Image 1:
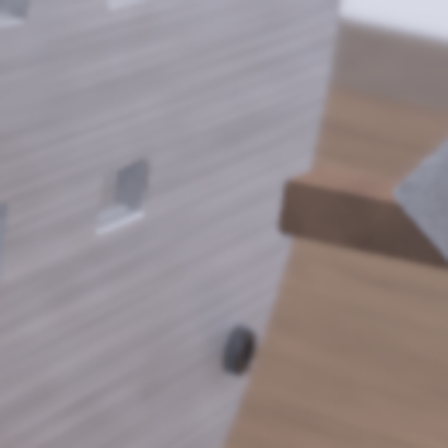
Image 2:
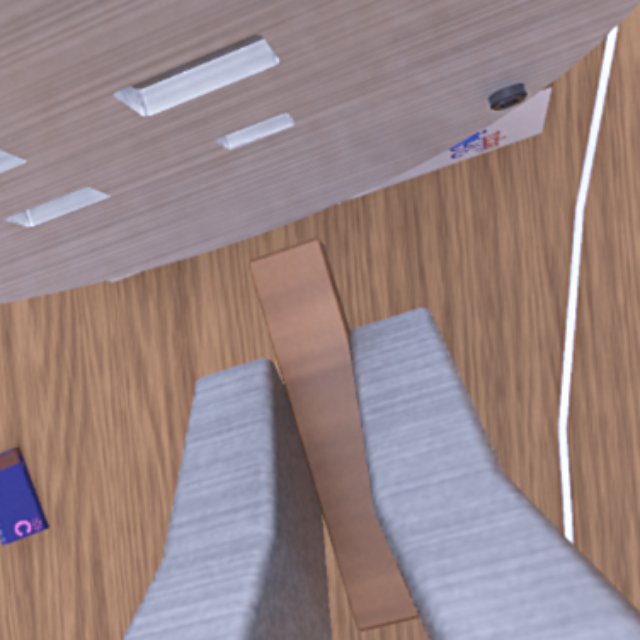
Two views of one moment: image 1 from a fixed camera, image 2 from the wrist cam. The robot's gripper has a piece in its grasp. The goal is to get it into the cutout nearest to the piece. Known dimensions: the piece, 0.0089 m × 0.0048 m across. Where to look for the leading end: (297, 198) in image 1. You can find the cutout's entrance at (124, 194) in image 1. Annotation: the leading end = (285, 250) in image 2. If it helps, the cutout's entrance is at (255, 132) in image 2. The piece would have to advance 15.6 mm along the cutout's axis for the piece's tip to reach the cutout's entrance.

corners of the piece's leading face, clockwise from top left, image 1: (283, 181), (318, 169), (310, 214), (276, 228)
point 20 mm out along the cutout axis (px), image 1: (341, 243)
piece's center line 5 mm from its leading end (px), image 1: (354, 210)
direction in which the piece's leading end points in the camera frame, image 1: [-0.87, -0.23, 0.45]
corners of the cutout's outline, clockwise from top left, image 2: (215, 140), (285, 113), (294, 124), (227, 149)
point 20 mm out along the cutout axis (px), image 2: (299, 287)
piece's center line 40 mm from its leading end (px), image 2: (381, 571)
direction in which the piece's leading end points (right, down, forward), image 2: [-0.29, -0.96, 0.02]
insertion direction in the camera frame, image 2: [-0.27, -0.96, 0.01]
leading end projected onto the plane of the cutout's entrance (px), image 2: (250, 125)
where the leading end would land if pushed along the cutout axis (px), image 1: (128, 162)
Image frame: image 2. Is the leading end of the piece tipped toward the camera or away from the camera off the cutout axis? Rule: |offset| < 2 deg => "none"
none
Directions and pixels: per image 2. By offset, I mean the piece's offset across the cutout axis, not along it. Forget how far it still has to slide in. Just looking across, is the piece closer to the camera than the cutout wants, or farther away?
closer
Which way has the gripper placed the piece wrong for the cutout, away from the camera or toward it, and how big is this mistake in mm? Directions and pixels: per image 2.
Toward the camera, 3 mm.
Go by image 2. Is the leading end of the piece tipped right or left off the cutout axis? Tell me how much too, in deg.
left, 1 deg
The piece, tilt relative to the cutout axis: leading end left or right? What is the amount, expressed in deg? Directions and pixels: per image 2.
left, 1 deg
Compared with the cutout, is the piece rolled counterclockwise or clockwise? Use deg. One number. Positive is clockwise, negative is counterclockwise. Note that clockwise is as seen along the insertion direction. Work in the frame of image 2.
+3
